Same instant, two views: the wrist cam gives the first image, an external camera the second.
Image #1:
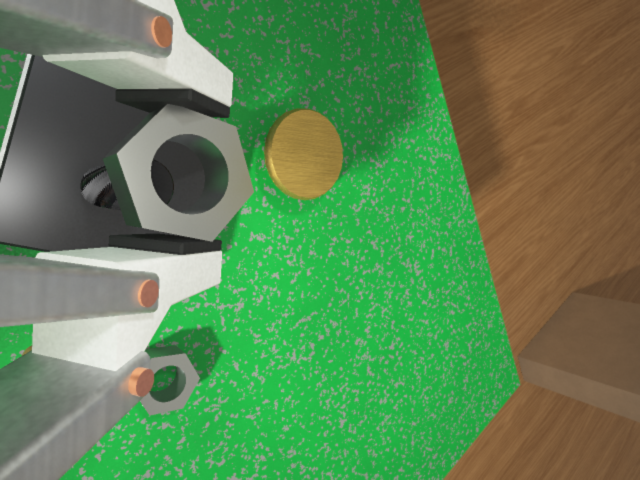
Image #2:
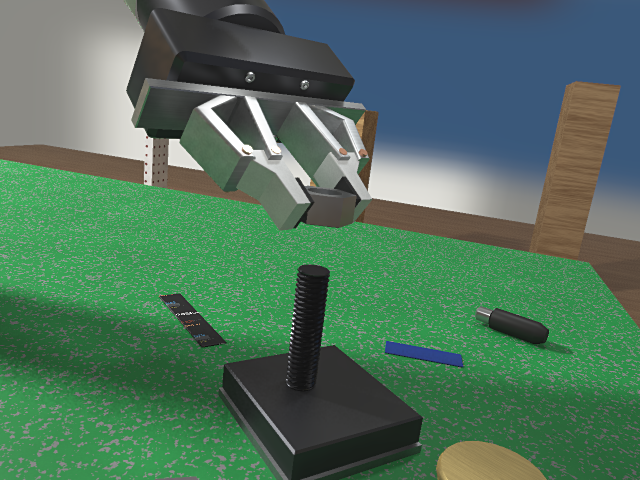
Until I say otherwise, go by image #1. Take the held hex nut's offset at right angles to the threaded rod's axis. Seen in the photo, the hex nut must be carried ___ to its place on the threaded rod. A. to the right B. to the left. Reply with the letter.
A
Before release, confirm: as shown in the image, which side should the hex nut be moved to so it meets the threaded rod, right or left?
Right
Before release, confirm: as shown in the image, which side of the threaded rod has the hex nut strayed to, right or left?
Left
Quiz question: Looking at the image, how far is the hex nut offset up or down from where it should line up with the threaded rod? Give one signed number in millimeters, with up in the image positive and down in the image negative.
+2 mm
